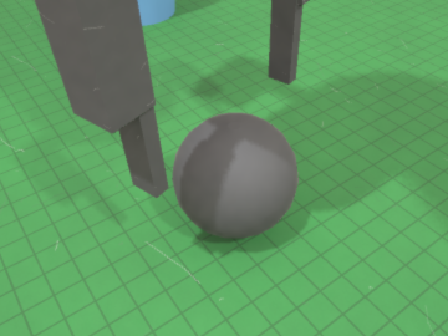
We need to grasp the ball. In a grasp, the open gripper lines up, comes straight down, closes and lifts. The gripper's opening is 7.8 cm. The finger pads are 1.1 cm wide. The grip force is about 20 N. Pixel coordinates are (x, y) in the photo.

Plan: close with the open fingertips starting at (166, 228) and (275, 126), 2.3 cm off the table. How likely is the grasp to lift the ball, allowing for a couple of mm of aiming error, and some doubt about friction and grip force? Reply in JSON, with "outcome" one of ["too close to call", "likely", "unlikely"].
{"outcome": "likely"}
